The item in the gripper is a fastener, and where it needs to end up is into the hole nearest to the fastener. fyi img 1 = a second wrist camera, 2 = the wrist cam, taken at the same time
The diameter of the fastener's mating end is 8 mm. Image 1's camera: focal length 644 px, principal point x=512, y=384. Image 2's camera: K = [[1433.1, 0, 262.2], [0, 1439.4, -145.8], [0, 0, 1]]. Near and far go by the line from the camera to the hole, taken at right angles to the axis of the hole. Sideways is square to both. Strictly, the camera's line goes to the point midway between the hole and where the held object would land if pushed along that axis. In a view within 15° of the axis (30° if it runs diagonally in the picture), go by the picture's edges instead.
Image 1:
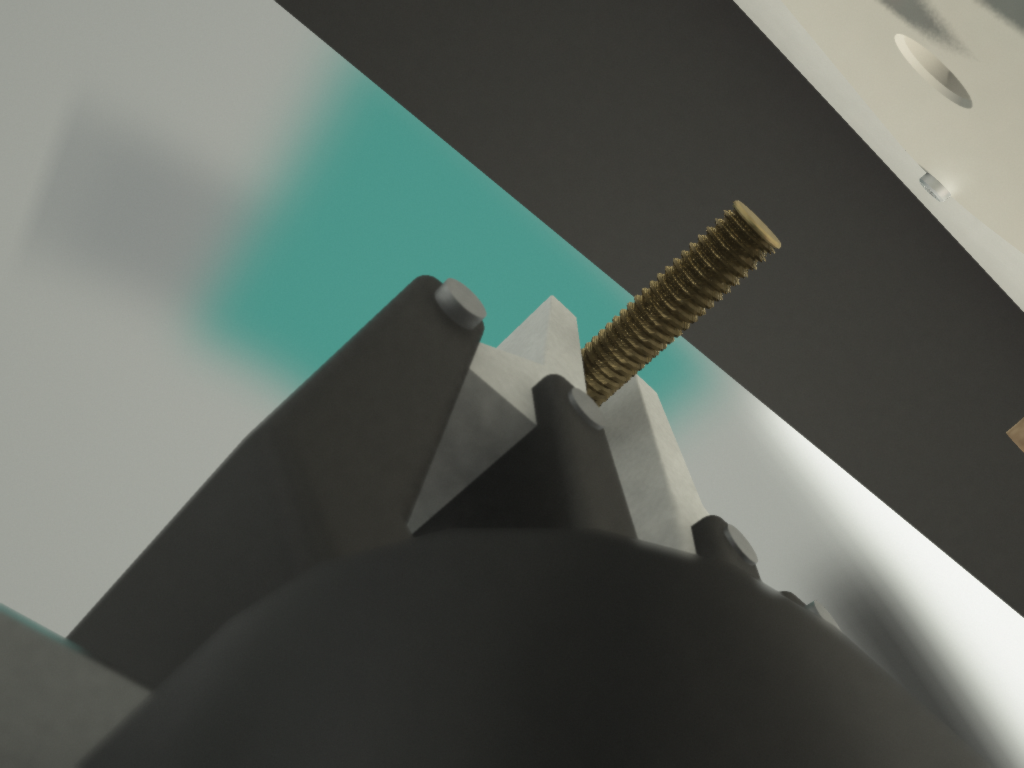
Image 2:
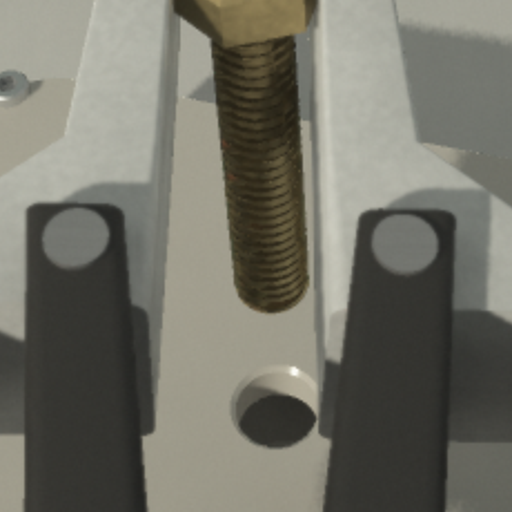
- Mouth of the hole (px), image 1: x=932, y=71
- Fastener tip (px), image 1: x=759, y=222
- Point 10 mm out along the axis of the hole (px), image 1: x=847, y=149
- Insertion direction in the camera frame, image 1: [0.62, -0.62, -0.48]
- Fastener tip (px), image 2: x=272, y=284
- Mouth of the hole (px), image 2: x=276, y=406
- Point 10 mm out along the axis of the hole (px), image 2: x=272, y=352
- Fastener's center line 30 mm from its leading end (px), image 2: x=255, y=79
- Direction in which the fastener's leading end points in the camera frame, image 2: [0.05, 0.81, 0.59]
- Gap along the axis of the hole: 21.3 mm
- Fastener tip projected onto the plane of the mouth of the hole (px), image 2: x=281, y=402
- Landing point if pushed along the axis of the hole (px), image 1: x=927, y=67
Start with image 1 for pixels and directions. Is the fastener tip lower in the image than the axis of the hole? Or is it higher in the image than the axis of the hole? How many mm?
Higher, 0.7 mm
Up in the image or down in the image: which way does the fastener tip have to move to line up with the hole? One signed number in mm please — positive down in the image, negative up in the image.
0.7
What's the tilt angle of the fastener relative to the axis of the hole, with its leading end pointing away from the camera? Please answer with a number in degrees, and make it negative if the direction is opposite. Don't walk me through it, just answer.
0
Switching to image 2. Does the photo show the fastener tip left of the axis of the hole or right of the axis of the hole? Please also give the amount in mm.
Right, 0.6 mm
